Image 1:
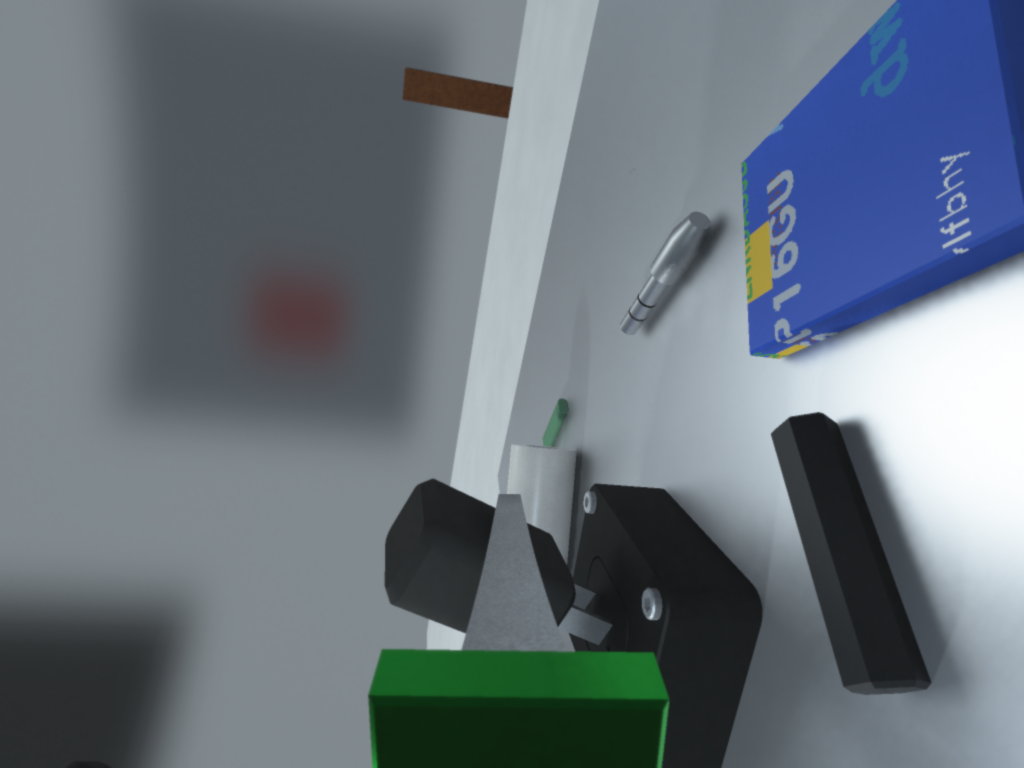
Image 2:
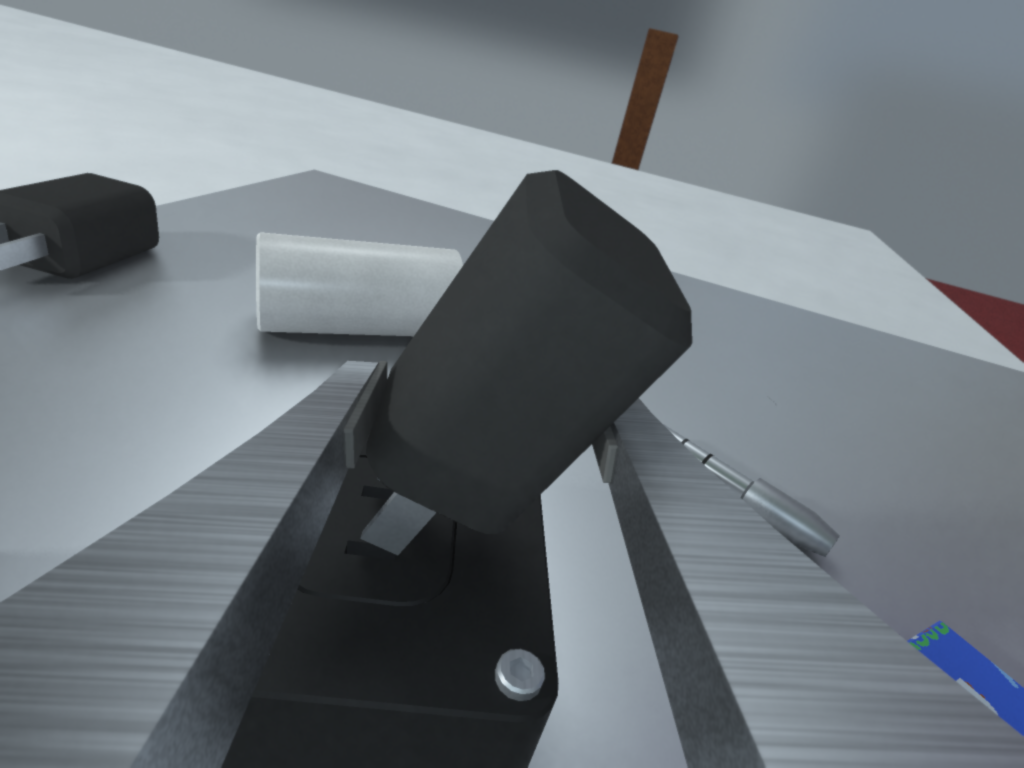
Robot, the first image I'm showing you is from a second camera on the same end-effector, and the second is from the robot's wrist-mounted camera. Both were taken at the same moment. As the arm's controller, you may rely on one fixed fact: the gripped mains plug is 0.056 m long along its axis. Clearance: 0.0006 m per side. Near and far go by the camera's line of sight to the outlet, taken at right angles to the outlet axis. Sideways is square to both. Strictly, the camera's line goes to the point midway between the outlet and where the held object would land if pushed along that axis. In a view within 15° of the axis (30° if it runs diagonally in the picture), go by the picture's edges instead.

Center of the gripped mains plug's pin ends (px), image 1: [597, 616]
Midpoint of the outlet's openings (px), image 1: [602, 621]
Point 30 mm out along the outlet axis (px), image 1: [487, 617]
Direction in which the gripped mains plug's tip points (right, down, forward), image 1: [0.83, 0.46, 0.30]
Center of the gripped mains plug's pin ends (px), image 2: [386, 513]
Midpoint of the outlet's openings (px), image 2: [378, 520]
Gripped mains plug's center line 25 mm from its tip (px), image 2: [472, 410]
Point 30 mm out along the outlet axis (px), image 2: [397, 358]
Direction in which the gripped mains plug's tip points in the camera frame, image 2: [-0.57, 0.67, 0.47]
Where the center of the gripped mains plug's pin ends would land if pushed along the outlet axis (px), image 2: [385, 520]
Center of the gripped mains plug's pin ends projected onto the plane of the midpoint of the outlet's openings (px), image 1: [603, 617]
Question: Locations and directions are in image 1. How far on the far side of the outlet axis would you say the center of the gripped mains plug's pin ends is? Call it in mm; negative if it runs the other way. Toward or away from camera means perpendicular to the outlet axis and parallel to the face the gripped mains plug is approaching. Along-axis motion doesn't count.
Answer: -0.7
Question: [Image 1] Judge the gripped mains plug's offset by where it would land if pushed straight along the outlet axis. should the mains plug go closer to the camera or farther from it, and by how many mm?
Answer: farther from the camera, 0.7 mm
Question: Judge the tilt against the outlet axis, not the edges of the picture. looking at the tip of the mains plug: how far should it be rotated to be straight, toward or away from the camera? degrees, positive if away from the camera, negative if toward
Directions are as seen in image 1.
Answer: -17°
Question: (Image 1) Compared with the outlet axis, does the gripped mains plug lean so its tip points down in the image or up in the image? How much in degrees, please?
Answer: 17° down
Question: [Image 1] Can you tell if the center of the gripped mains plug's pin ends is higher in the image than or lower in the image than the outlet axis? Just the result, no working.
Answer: Higher
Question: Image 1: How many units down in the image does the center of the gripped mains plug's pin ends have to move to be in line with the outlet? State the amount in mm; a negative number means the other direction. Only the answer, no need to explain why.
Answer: 1.0
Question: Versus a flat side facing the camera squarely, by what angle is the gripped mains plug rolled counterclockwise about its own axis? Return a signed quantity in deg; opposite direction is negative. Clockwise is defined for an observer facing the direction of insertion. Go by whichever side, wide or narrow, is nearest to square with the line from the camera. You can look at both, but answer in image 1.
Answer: -26
